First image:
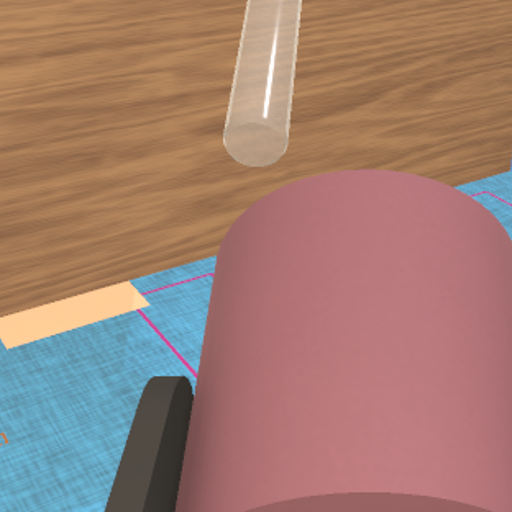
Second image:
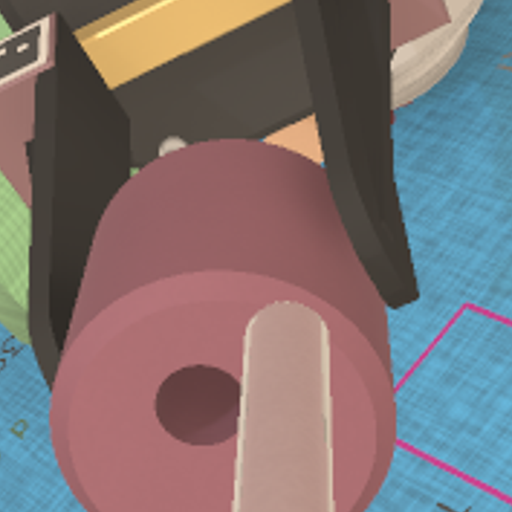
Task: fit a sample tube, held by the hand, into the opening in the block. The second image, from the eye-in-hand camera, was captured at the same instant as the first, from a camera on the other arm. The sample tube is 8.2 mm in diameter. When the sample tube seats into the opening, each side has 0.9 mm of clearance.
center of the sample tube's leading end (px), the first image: [254, 145]
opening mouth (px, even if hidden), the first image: [367, 242]
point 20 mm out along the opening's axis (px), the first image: [367, 139]
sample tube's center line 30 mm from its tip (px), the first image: [272, 16]
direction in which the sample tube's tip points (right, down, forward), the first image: [0.01, 0.65, -0.76]
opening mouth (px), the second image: [201, 406]
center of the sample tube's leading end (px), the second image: [287, 335]
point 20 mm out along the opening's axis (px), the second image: [190, 507]
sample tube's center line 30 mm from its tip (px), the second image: [283, 499]
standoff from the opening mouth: 10 mm
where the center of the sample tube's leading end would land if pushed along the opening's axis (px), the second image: [287, 293]
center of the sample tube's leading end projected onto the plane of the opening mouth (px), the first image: [247, 197]

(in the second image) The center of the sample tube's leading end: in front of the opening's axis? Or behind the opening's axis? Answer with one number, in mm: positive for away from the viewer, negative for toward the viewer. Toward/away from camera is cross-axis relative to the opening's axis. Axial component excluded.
-14

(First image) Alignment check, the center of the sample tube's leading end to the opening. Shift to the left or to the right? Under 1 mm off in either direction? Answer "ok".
right

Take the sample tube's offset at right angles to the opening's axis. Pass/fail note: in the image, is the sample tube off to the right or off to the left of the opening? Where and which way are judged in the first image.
Off to the left
